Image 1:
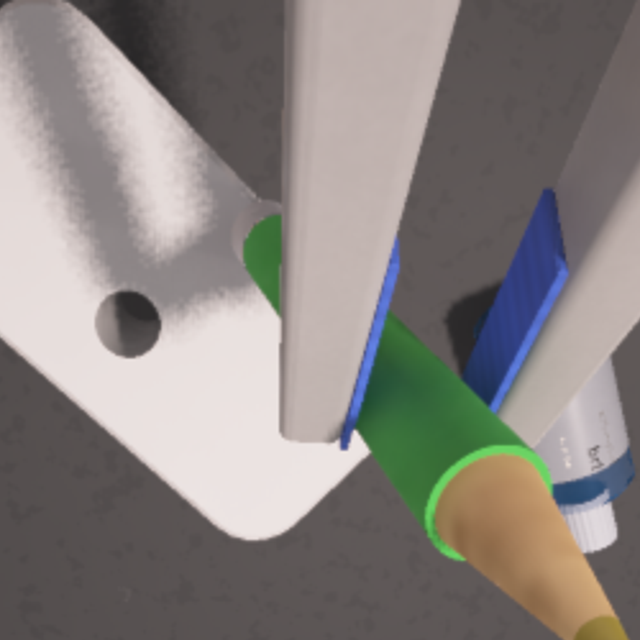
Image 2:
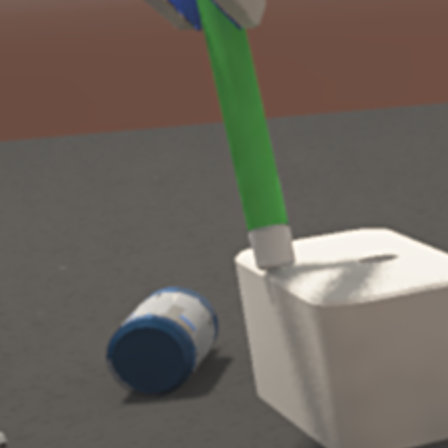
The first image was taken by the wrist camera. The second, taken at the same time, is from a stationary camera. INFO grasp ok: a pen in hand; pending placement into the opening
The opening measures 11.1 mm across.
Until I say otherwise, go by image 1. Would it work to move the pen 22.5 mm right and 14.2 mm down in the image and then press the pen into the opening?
Not yet. That move goes the wrong way. Swing the pen's back end 10° left and 9° up in the image, pivoting on its leading end. Move the pen 22.5 mm left and 14.2 mm down in the image. Then guide it straight in.
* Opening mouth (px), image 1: x=127, y=324
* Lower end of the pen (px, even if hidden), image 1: x=262, y=234
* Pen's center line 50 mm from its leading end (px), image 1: x=350, y=339
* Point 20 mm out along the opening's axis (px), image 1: x=114, y=347
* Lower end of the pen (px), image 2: x=277, y=267
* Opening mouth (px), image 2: x=378, y=258
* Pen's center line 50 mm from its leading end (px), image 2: x=236, y=85
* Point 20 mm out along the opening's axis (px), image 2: x=368, y=187
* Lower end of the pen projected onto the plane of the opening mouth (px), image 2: x=277, y=271
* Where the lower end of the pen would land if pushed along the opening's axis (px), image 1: x=262, y=233
